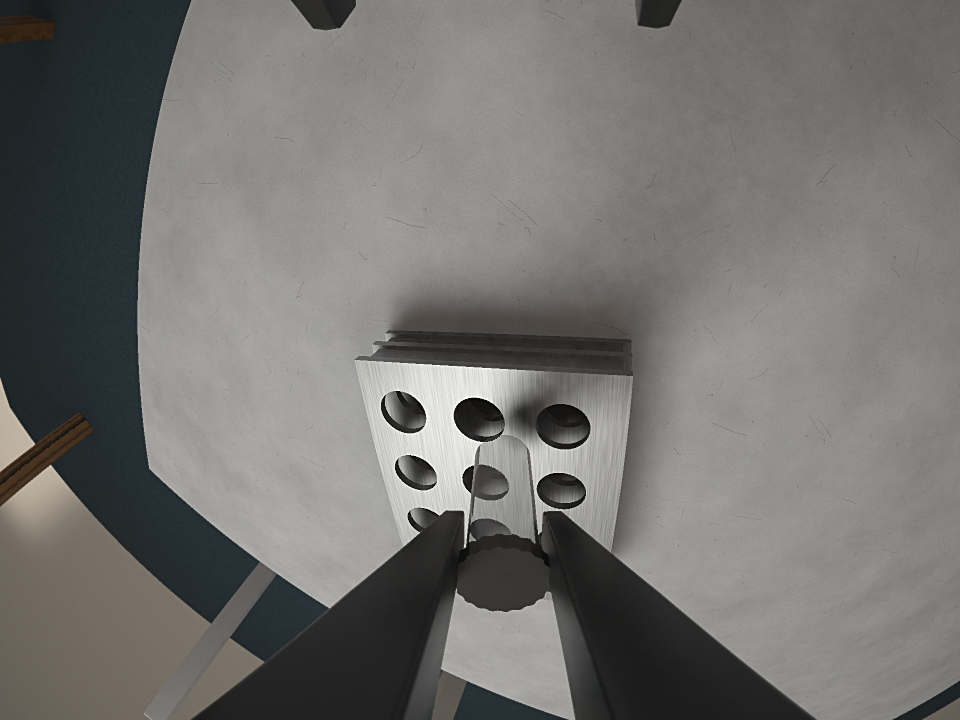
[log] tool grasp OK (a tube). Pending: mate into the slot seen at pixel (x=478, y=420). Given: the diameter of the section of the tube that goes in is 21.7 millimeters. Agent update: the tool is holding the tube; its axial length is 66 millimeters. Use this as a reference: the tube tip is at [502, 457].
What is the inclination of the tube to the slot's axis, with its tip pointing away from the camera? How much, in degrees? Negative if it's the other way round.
12
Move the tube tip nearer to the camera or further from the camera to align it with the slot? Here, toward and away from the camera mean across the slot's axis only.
nearer
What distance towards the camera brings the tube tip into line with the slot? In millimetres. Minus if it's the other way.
2
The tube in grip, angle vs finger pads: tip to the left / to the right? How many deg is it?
0 deg
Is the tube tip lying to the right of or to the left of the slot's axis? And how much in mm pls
right, 15 mm
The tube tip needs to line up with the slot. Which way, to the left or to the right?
left
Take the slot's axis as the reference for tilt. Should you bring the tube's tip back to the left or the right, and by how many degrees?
The right, 10°
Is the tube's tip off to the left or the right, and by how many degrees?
The left, 10°
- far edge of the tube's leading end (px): [494, 476]
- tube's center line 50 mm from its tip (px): [502, 543]
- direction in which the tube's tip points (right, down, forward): [0.04, -0.32, 0.95]
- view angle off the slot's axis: 38 deg
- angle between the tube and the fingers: 19 deg
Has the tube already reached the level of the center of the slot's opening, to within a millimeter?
no
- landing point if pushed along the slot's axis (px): [510, 438]
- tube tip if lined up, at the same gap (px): [469, 438]
